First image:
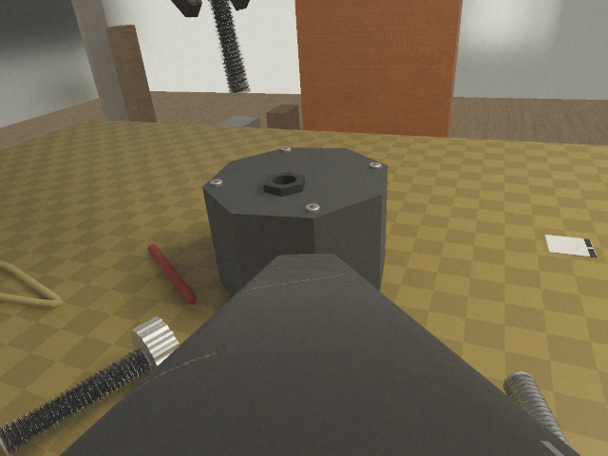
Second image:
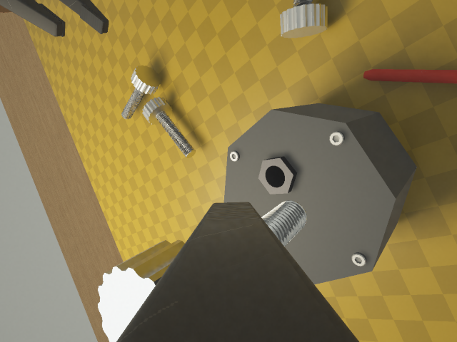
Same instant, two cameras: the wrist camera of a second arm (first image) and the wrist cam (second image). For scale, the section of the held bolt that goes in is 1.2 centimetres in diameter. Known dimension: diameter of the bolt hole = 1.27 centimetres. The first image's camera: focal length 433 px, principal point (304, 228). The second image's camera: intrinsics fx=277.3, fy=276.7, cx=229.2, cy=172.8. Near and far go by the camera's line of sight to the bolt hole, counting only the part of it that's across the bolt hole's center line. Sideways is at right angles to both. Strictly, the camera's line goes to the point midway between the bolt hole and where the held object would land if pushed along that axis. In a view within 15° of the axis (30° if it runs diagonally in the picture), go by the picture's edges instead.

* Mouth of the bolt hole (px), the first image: (284, 179)
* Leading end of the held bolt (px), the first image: (240, 93)
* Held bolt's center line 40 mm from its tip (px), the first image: (221, 8)
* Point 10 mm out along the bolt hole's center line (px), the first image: (282, 161)
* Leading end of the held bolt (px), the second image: (292, 215)
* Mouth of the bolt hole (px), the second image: (274, 176)
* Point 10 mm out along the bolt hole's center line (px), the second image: (265, 181)
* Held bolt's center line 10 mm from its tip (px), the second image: (281, 224)
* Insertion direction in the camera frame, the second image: [0.64, -0.24, 0.73]
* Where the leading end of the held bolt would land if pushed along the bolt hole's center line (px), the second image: (332, 185)
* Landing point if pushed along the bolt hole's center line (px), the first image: (249, 165)

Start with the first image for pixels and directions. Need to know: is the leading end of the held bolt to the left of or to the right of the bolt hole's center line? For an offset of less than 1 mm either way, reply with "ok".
Left

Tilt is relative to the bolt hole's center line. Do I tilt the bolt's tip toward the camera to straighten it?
No.

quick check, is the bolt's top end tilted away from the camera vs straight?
yes

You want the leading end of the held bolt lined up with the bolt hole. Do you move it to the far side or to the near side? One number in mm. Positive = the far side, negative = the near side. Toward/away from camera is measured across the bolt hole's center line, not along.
-26.3

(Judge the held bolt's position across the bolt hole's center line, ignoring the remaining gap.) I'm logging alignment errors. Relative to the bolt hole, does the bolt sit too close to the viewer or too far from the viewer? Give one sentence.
It sits too far from the viewer.

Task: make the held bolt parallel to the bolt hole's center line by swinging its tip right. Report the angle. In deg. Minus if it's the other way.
-5
